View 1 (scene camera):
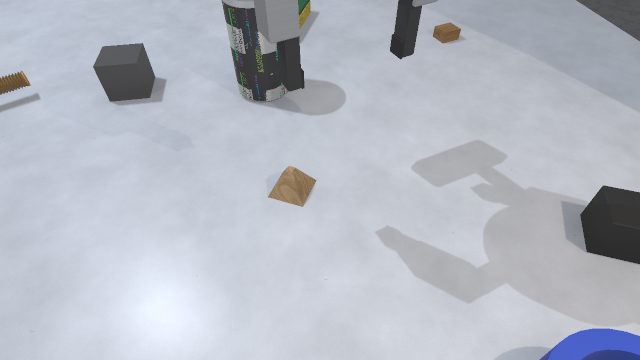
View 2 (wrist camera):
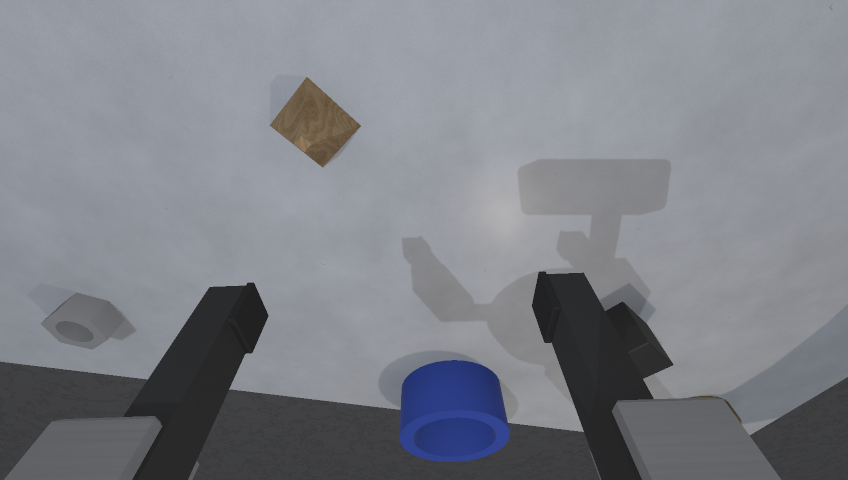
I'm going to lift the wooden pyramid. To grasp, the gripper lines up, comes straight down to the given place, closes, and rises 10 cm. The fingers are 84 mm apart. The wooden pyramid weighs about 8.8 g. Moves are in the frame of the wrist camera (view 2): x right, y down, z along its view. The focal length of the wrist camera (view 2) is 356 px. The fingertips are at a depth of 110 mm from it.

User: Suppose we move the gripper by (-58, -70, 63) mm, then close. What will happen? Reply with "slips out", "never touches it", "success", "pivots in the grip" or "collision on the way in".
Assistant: never touches it
